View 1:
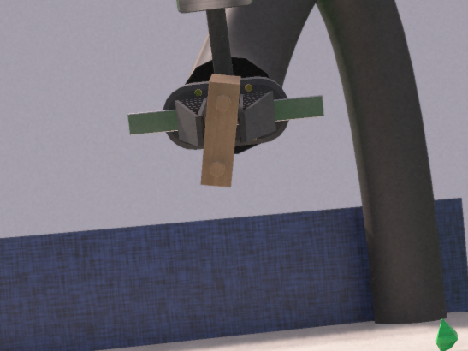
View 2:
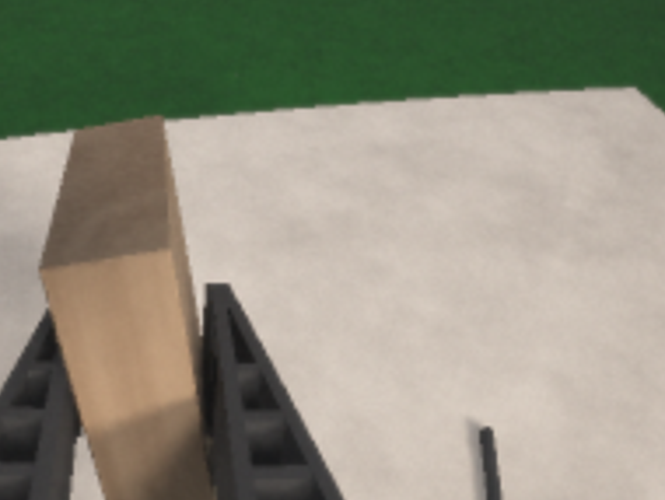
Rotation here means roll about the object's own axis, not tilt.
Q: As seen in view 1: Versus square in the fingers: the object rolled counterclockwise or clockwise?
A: Clockwise
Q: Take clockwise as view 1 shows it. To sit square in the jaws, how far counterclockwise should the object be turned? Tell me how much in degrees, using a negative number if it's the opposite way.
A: 11
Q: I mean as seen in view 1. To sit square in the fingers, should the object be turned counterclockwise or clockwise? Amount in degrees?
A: 11° counterclockwise
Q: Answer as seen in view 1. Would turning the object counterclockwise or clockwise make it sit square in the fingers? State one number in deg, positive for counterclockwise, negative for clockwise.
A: 11
